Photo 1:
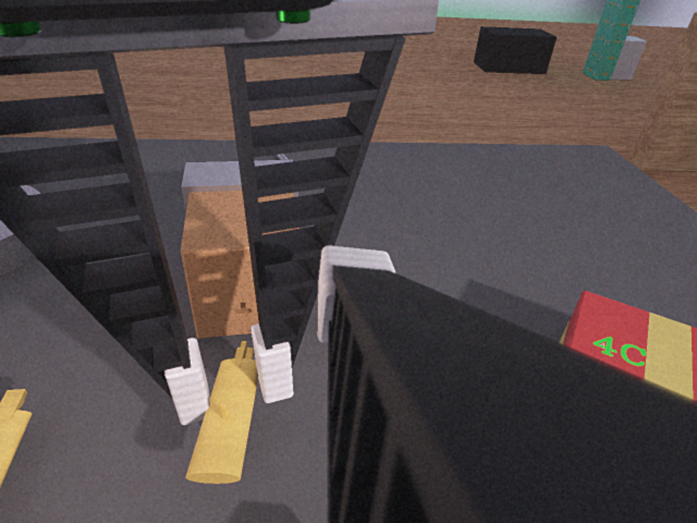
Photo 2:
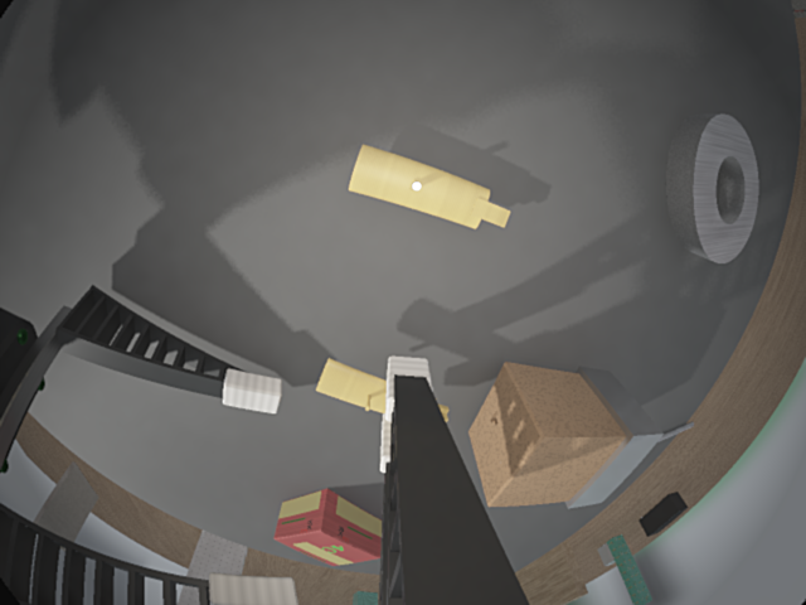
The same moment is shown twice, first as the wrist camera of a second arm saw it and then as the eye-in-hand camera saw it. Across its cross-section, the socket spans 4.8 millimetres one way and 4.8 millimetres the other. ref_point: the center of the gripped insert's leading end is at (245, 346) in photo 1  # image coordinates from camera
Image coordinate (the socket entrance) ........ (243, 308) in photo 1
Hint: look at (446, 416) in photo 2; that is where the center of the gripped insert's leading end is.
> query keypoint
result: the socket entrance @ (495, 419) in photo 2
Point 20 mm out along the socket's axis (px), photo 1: (244, 355)
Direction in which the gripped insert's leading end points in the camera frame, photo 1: [0.01, -0.59, 0.80]
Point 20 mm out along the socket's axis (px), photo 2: (438, 412)
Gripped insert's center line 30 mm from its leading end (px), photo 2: (354, 387)
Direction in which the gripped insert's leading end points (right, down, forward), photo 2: [0.89, 0.39, 0.23]
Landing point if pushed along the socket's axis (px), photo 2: (495, 422)
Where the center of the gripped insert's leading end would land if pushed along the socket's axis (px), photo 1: (243, 305)
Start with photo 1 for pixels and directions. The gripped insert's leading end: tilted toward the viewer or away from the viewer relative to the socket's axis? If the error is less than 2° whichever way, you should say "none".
none
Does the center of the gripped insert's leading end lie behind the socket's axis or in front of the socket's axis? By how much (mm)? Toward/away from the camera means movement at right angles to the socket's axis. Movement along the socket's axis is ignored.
In front, 1.1 mm
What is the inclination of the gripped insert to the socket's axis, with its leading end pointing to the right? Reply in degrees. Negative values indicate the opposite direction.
11
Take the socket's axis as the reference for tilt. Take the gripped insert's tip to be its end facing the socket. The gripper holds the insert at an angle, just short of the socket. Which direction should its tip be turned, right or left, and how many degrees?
Left, 11 degrees
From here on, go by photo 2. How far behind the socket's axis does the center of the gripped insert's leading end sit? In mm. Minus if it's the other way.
-0.6
